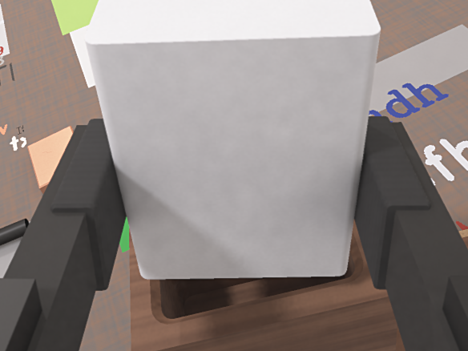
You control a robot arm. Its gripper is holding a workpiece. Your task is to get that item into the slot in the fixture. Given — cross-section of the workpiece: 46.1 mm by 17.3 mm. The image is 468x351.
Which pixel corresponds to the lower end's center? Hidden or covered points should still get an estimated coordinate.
(242, 244)

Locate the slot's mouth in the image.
(251, 258)

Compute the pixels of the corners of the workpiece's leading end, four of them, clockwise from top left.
(148, 215), (336, 211), (348, 276), (138, 279)

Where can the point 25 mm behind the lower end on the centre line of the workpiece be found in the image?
(238, 170)

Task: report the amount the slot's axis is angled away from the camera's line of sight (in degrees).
29

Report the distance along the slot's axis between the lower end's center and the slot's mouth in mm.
9.9 mm

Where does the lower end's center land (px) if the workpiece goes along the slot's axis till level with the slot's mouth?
(248, 264)

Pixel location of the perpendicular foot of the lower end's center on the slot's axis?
(245, 237)

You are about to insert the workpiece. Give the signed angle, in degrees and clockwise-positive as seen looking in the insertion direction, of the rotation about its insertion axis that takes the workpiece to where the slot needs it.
-9°

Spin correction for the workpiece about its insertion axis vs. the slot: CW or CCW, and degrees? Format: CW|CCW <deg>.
CCW 9

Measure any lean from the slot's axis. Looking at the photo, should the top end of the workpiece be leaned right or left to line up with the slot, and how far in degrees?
Left, 9°

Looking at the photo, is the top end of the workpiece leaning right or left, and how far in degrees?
Right, 9°

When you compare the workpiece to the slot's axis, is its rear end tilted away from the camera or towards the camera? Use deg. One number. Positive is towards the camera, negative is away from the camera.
-4

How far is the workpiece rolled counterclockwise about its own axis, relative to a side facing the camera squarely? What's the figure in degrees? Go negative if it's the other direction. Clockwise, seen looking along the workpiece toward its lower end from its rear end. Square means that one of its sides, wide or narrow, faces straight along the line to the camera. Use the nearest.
-2

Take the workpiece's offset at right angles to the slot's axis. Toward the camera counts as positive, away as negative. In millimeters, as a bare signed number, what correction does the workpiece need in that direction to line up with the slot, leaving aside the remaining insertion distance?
-1.4

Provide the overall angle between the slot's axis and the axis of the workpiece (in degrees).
10
